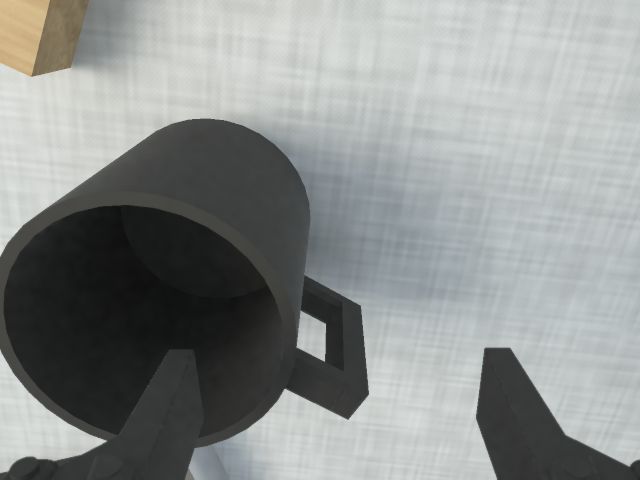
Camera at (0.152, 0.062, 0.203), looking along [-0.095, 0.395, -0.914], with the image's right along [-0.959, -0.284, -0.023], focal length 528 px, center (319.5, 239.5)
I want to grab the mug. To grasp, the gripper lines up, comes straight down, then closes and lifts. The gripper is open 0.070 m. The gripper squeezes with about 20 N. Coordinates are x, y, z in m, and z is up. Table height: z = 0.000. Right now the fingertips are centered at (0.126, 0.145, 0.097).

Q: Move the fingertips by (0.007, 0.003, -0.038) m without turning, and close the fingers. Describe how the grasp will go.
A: It's held firmly, and lifts cleanly.
